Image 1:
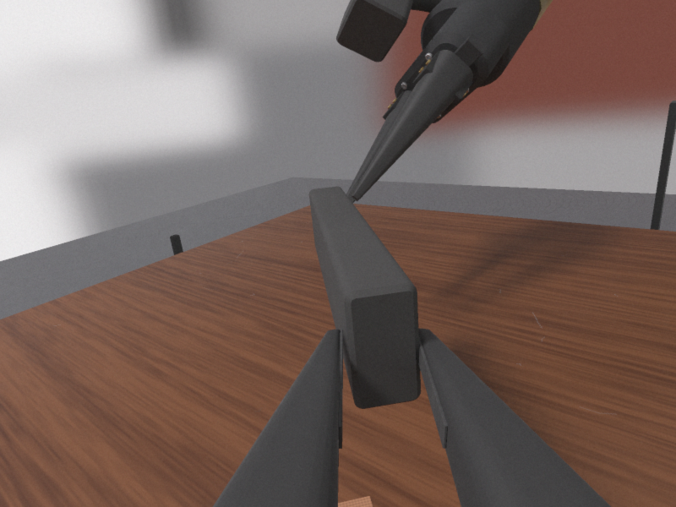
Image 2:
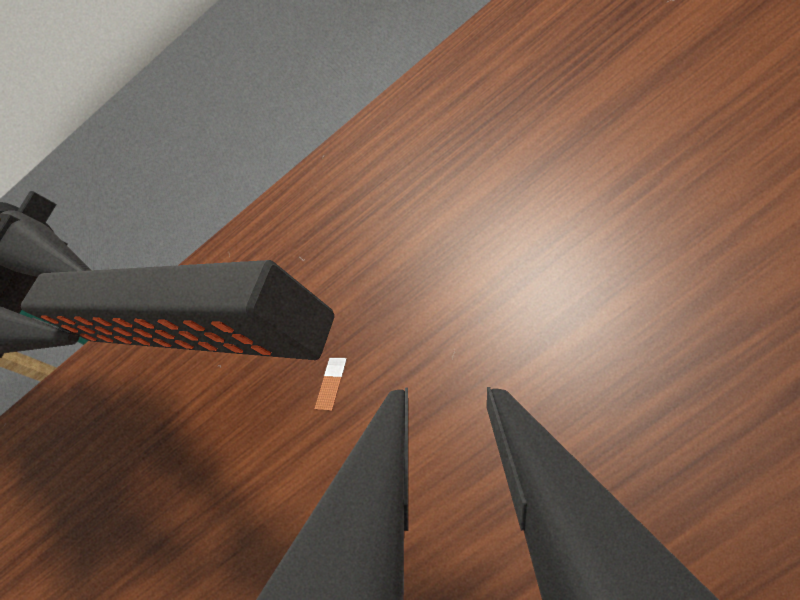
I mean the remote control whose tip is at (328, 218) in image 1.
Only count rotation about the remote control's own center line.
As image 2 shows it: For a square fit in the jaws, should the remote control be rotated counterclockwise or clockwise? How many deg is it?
4 degrees counterclockwise
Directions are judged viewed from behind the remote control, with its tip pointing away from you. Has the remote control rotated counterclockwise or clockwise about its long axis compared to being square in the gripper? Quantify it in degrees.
4 degrees counterclockwise
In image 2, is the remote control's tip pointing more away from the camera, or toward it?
toward
